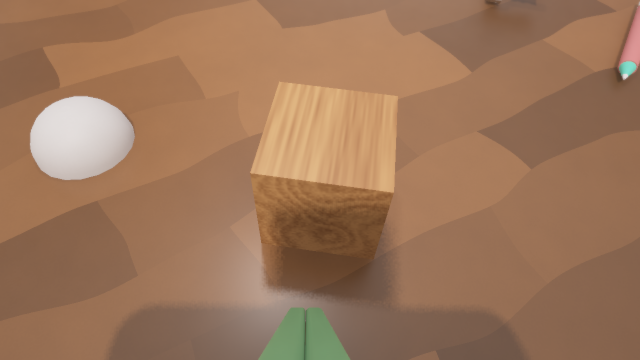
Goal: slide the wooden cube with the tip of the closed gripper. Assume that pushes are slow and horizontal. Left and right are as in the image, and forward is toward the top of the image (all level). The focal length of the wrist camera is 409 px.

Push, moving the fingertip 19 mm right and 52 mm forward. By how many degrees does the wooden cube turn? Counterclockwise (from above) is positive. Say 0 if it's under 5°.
22

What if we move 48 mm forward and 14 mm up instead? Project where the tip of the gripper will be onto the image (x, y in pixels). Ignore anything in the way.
[308, 195]

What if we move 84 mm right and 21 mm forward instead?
[502, 270]
